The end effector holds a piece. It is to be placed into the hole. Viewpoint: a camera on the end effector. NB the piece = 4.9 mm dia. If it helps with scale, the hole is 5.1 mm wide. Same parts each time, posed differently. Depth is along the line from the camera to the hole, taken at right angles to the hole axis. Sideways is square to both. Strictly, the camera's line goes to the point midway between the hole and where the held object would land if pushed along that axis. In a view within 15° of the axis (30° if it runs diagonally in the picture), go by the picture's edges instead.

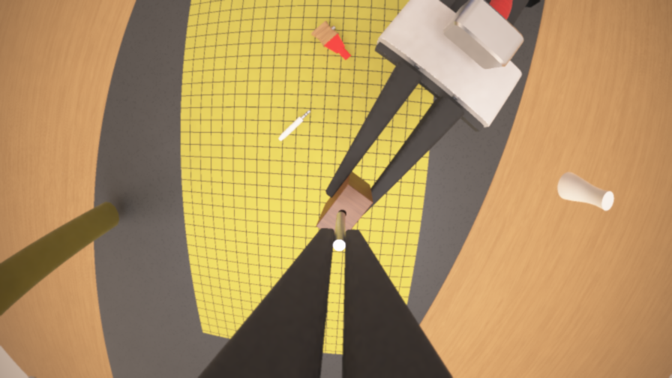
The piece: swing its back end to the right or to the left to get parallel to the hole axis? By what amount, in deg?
2° left

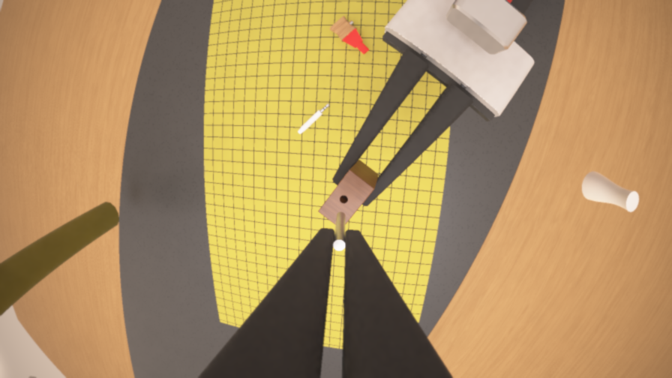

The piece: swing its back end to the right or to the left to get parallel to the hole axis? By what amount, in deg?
8° left

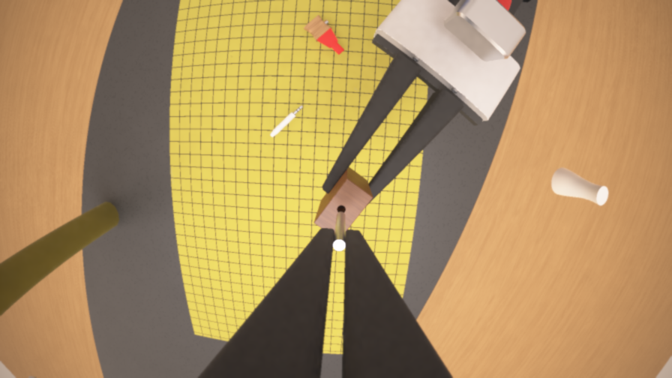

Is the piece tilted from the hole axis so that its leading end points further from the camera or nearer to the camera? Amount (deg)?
0°

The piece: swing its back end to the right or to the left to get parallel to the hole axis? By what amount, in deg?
0°

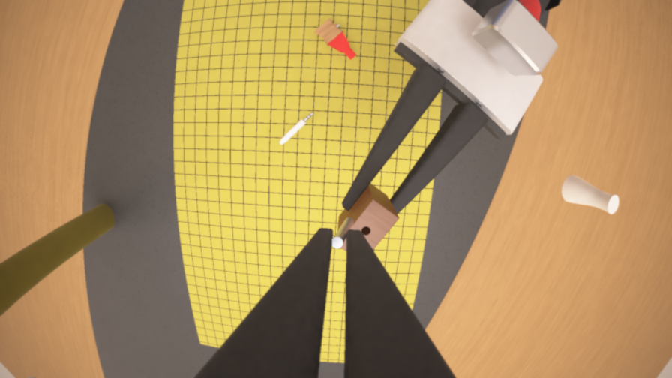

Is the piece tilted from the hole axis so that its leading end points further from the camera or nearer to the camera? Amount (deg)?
7° further

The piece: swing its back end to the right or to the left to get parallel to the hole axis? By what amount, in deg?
7° right

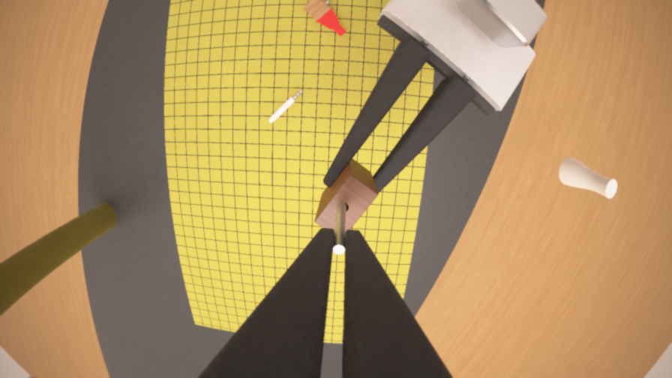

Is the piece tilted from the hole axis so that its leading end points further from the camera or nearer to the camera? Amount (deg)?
8° nearer

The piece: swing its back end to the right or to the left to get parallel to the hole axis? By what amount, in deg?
0°
